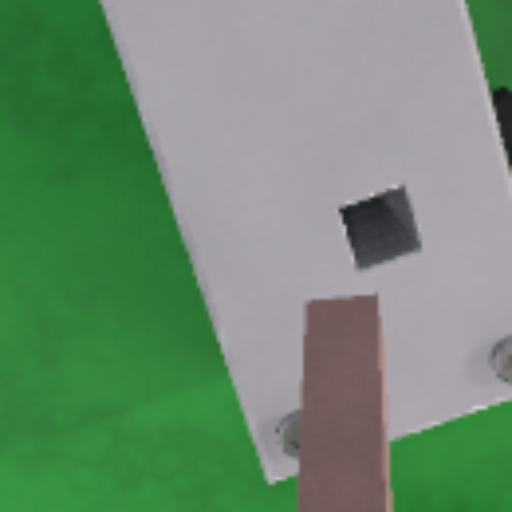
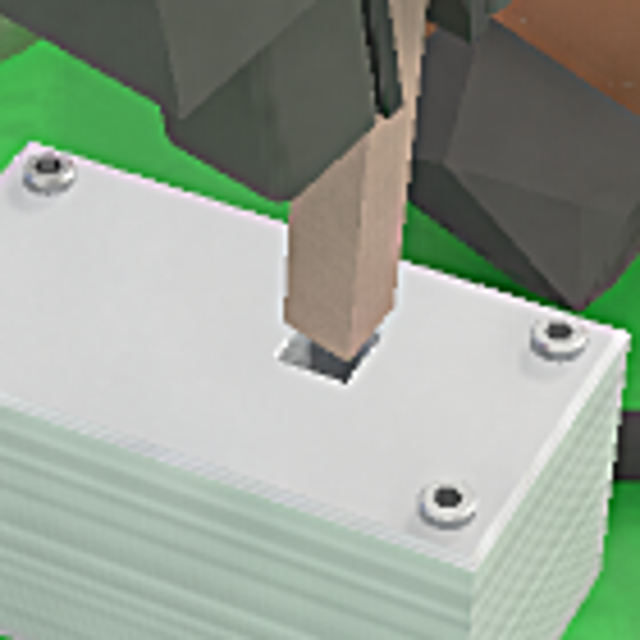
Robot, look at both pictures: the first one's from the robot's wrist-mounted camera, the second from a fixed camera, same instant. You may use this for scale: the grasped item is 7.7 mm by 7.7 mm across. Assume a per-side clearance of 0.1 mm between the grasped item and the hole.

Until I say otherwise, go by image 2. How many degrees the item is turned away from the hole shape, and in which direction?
9° clockwise

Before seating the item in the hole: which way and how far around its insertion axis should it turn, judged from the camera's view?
counterclockwise 9°

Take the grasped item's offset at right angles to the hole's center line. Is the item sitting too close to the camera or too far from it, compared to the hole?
Too close

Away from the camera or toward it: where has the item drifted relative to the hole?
Toward it

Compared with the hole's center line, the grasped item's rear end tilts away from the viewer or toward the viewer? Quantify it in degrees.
toward, 15°

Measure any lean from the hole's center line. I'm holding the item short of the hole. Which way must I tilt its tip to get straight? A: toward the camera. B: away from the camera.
A
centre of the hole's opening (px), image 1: [381, 229]
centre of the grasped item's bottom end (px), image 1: [345, 328]
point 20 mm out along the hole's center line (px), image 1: [423, 284]
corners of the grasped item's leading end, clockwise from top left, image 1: [305, 300], [378, 294], [385, 355], [314, 362]
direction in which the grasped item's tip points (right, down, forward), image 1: [0.04, -0.49, 0.87]
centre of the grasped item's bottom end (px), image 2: [338, 315]
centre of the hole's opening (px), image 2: [327, 345]
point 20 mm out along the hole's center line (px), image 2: [333, 192]
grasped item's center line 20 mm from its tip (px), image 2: [348, 195]
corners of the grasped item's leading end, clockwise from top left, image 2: [329, 268], [394, 307], [348, 362], [283, 322]
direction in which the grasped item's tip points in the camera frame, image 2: [0.06, 0.44, 0.90]
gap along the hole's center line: 13 mm
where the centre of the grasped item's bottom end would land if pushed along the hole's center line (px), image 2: [334, 410]
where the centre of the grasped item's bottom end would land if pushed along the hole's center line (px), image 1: [324, 290]
